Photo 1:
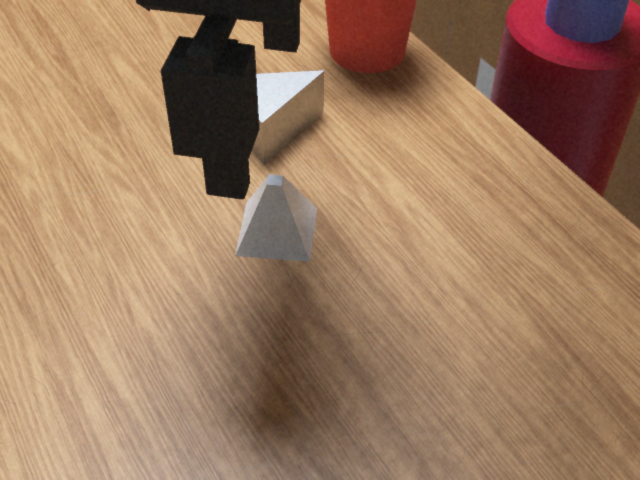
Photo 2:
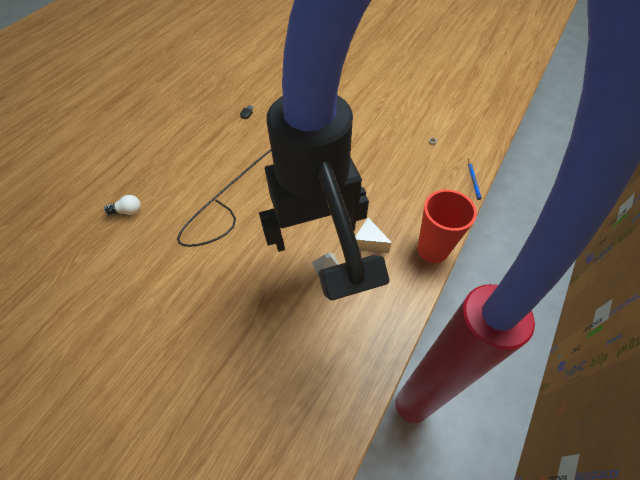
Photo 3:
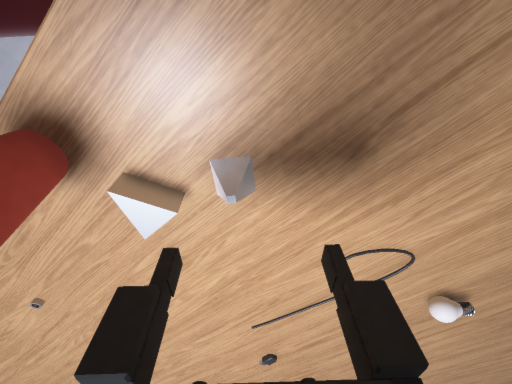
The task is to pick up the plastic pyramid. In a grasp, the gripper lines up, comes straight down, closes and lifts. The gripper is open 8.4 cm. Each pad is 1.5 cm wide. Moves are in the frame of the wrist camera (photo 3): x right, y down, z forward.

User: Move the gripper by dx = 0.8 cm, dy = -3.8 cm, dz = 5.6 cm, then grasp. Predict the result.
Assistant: It's held firmly, and lifts cleanly.

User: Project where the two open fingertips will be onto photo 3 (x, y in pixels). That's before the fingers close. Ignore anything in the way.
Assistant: (211, 191) and (313, 189)

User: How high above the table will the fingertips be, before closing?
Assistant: 1.9 cm
